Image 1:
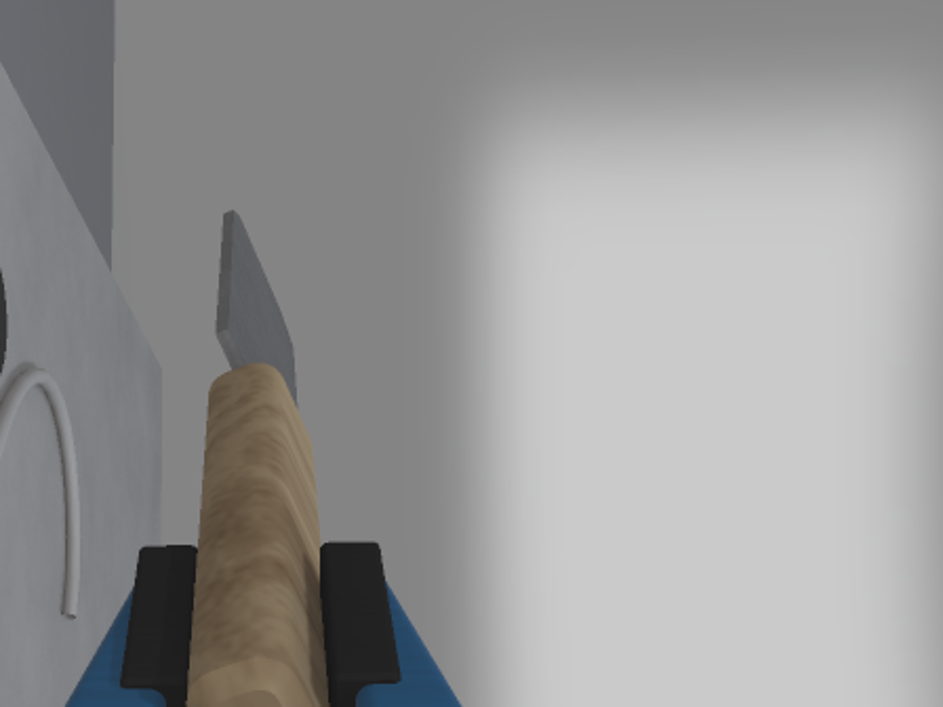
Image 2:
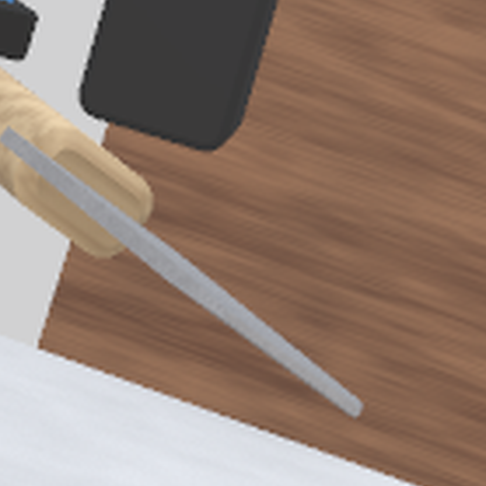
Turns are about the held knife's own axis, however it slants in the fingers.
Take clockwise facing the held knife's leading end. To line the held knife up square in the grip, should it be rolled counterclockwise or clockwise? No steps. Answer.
counterclockwise
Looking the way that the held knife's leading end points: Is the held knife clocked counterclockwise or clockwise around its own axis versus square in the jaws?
counterclockwise
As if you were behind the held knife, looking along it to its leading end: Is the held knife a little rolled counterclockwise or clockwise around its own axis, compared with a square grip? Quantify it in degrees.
counterclockwise, 21°
